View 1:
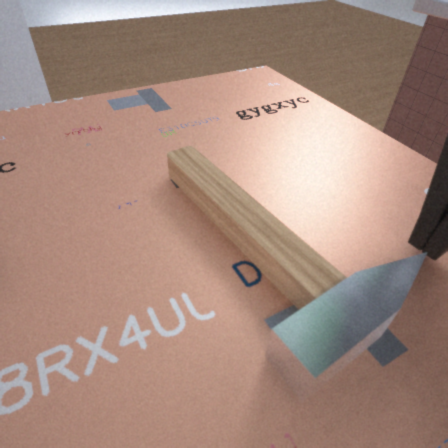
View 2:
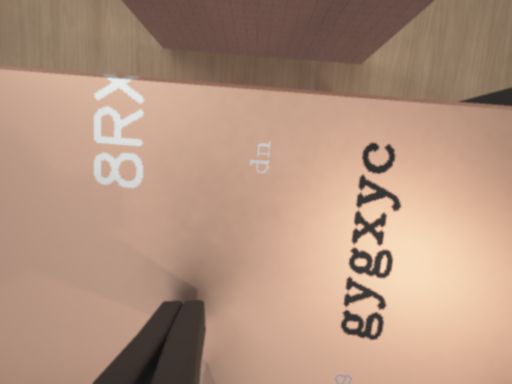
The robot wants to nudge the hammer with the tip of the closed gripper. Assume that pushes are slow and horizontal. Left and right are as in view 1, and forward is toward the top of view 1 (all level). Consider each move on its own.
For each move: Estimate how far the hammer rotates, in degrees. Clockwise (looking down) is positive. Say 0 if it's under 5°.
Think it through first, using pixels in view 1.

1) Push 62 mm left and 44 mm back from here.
Center of mass: [334, 307]
Path: [427, 245] to [346, 304]
Looking along the push, its line passes 1 mm left of the center of mass.
The fingertip meets that side 74° from head-on, so it slides along it, and the force ends up left of the center of mass.
That turns it clockwise.
Answer: 11

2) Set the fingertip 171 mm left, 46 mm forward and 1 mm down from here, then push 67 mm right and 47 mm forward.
Center of mass: [334, 307]
Path: [160, 193] to [251, 158]
Looking along the push, its line passes 135 mm left of the center of mass.
Pushing on the left turns it clockwise.
Answer: 29

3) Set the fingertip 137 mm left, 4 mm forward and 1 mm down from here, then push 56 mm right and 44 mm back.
Center of mass: [334, 307]
Path: [206, 236] to [309, 298]
Looking along the push, its line passes 1 mm left of the center of mass.
The fingertip meets that side 74° from head-on, so it slides along it, and the force ends up left of the center of mass.
That turns it clockwise.
Answer: 21

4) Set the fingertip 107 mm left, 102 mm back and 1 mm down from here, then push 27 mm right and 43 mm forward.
Center of mass: [334, 307]
Path: [271, 428] to [317, 330]
Looking along the push, its line passes 3 mm left of the center of mass.
That leaves almost no lever to turn it.
Answer: 0

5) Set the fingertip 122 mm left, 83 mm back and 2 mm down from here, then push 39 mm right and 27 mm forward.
Center of mass: [334, 307]
Path: [234, 380] to [311, 326]
Looking along the push, its line passes 1 mm left of the center of mass.
That leaves almost no lever to turn it.
Answer: 0

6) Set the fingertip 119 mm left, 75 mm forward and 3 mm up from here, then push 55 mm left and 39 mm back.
Center of mass: [334, 307]
Path: [232, 166] to [152, 197]
Looking along the push, its line passes 129 mm right of the center of mass.
Pushing on the right turns it counterclockwise.
Answer: -25

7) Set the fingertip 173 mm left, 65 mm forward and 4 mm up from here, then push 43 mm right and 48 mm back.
Center of mass: [334, 307]
Path: [160, 171] to [217, 217]
The line of the push goes through the center of mass.
That leaves almost no lever to turn it.
Answer: 0

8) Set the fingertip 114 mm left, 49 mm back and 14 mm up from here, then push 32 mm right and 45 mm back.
Center of mass: [334, 307]
Path: [251, 294] to [340, 394]
Looking along the push, its line passes 34 mm right of the center of mass.
Pushing on the right turns it counterclockwise.
Answer: -43
